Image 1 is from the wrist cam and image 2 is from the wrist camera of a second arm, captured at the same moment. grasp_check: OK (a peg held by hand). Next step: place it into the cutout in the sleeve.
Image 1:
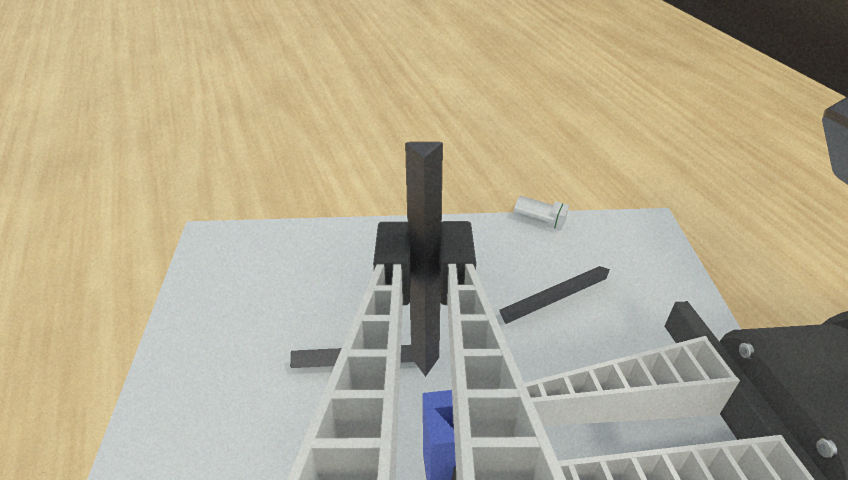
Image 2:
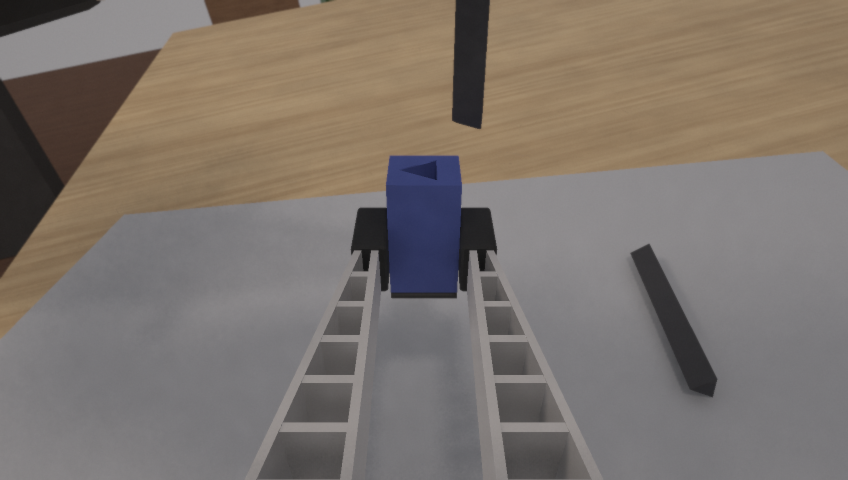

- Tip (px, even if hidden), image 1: (425, 365)
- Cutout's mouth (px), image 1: (453, 414)
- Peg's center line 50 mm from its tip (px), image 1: (424, 205)
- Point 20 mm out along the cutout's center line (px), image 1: (455, 362)
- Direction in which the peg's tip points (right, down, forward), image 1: [0.01, 0.81, 0.59]
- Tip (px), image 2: (471, 123)
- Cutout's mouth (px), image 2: (424, 169)
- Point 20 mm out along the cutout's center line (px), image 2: (424, 77)
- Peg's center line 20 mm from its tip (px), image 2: (476, 26)
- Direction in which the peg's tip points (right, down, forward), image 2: [0.00, 0.83, 0.56]
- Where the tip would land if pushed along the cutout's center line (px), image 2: (469, 157)
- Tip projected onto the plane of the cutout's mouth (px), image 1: (425, 385)

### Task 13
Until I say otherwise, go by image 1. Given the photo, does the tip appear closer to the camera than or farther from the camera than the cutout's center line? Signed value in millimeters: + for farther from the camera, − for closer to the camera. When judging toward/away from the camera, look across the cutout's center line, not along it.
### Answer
9

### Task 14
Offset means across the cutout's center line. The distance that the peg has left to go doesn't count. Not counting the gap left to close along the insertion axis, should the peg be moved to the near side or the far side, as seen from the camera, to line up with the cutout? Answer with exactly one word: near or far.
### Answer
near

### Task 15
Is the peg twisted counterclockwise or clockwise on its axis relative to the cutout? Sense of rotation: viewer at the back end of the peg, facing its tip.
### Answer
Clockwise

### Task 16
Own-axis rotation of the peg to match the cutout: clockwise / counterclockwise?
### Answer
Counterclockwise

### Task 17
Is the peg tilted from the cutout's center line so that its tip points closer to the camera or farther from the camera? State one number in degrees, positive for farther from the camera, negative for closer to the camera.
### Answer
0

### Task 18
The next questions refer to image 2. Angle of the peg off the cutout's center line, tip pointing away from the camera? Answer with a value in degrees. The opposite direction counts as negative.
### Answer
0
